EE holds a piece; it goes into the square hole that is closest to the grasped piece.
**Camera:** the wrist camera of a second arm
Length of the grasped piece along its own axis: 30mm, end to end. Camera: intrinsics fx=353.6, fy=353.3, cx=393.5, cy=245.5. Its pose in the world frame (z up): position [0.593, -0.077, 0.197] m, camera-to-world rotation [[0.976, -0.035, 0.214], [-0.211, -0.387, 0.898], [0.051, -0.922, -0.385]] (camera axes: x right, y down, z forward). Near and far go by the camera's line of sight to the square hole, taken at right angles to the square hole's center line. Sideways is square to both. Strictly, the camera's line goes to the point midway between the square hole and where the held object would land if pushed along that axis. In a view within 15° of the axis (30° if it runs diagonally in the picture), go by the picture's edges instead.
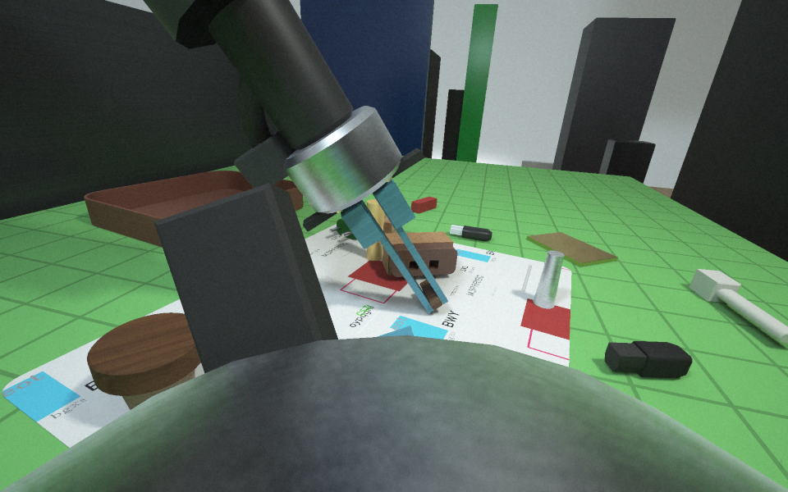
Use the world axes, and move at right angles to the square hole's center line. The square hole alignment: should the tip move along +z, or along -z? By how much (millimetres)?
+z, 3.7 mm
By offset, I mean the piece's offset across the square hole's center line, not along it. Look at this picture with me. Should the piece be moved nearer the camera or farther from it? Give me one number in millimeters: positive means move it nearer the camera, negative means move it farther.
+4.4 mm
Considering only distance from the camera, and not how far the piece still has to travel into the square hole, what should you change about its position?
Move it closer to the camera
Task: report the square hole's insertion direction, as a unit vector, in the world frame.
[0.00, 1.00, 0.00]
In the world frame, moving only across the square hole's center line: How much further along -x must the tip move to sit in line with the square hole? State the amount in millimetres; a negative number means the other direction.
2.3
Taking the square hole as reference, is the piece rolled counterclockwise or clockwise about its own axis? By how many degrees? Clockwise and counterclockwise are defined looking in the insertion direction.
Can't tell exactly from this view: probably between 8.0° counterclockwise and 37.0° counterclockwise. A closer look or another angle would help.
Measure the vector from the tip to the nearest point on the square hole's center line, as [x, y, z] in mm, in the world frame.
[-2.3, 0.0, 3.7]
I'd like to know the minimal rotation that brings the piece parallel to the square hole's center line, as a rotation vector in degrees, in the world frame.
[0, 0, 1]
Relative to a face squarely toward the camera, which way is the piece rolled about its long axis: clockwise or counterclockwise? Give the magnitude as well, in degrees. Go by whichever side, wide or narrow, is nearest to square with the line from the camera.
Unclear from this view: probably between 21.0° clockwise and 8.0° counterclockwise. I'd look again from closer, or from another side.
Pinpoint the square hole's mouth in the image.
[414, 265]
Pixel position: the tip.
[425, 284]
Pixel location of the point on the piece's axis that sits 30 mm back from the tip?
[436, 304]
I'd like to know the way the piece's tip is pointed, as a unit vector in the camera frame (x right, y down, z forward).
[-0.19, -0.39, 0.90]
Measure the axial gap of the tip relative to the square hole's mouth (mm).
28.0 mm
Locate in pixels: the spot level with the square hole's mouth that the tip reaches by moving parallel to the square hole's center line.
[416, 269]
